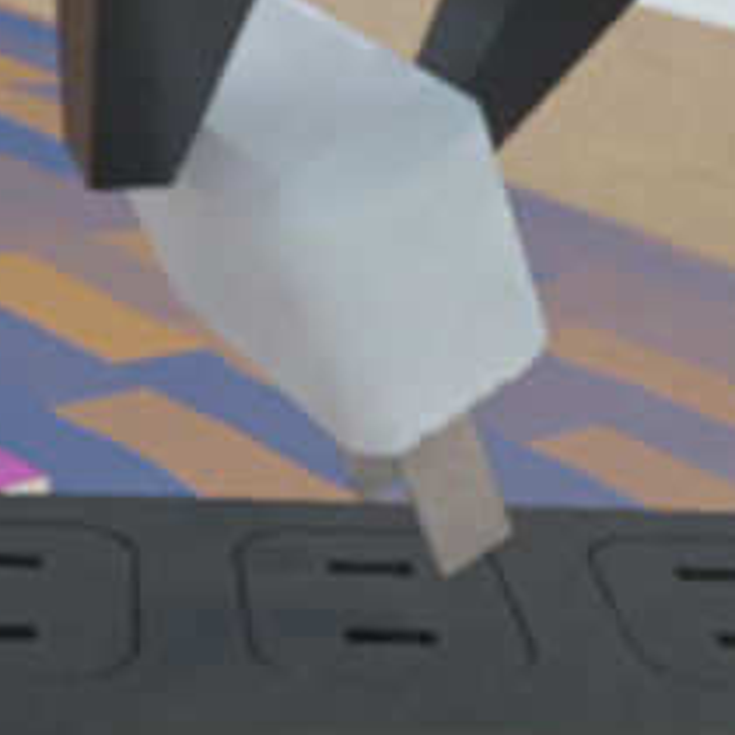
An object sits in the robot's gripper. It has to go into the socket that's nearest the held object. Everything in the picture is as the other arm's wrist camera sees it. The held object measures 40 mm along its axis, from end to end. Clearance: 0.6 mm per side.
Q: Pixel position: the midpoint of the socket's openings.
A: (380, 601)
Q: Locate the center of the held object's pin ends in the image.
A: (432, 516)
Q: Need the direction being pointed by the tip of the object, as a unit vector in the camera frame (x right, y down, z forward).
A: [0.26, 0.63, 0.73]
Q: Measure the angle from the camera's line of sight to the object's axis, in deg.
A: 50
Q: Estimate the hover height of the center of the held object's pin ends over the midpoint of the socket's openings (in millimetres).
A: 9.2
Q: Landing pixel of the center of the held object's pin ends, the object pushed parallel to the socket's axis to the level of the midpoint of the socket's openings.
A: (421, 619)
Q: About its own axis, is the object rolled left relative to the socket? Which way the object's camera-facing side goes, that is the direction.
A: no
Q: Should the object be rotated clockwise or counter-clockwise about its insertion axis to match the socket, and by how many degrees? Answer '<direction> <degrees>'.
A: clockwise 22
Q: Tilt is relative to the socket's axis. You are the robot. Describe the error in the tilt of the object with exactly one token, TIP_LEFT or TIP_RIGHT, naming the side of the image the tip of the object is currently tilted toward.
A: TIP_RIGHT
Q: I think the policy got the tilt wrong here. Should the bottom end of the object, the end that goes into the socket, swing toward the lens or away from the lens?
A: toward
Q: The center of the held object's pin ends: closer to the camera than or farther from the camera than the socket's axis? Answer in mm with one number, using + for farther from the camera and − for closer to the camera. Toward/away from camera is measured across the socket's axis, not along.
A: -2.6
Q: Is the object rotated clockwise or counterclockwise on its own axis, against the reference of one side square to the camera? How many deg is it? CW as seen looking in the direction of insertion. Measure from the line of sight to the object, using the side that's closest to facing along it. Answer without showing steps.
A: 19° counterclockwise
